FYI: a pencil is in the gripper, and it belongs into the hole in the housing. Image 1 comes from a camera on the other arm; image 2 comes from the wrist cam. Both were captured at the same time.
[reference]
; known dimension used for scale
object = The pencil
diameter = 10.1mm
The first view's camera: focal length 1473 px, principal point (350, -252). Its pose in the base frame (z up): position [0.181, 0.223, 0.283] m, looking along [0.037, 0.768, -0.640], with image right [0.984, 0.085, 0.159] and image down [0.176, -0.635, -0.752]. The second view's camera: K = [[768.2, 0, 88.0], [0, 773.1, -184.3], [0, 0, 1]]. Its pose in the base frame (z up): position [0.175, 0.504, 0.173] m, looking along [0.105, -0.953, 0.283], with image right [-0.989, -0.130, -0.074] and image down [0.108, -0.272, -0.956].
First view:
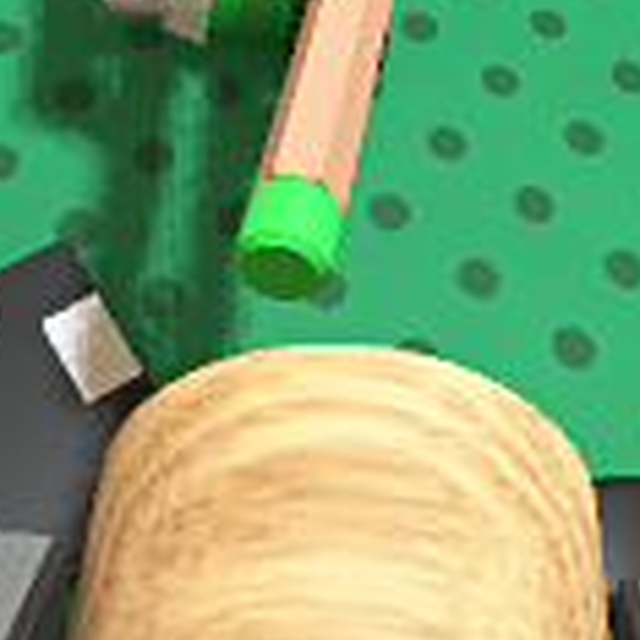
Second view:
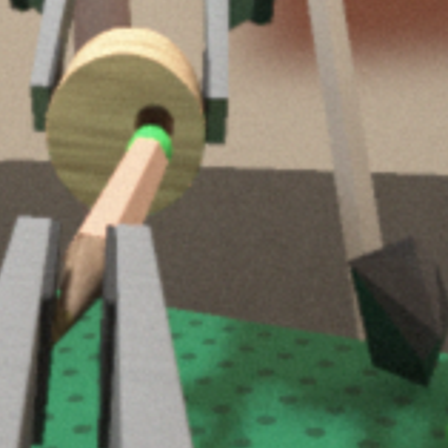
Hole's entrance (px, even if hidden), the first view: (255, 485)
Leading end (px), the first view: (279, 273)
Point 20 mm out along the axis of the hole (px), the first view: (277, 301)
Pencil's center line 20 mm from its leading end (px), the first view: (317, 128)
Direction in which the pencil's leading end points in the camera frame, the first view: [-0.17, 0.50, -0.85]
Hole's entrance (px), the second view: (154, 125)
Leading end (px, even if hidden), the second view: (152, 147)
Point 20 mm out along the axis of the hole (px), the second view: (152, 151)
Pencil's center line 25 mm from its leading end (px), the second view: (134, 181)
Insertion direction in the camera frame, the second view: [0.11, 0.08, 0.99]
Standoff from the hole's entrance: 22.0 mm
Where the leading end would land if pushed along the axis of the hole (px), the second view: (154, 119)
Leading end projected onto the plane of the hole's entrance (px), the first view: (255, 473)

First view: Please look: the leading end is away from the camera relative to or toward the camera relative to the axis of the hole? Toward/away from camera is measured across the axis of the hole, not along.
Toward

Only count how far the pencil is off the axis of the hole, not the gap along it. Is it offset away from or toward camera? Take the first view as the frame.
Toward

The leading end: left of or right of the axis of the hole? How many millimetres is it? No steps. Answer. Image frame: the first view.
Left, 0.2 mm

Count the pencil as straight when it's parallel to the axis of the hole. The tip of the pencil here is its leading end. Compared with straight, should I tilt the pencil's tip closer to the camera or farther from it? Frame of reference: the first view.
Closer to the camera.

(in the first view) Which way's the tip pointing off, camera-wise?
Away from the camera.

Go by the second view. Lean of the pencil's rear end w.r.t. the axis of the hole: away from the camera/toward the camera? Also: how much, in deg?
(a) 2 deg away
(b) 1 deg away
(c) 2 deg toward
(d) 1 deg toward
c

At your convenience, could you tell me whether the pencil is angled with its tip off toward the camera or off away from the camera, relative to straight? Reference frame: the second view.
Away
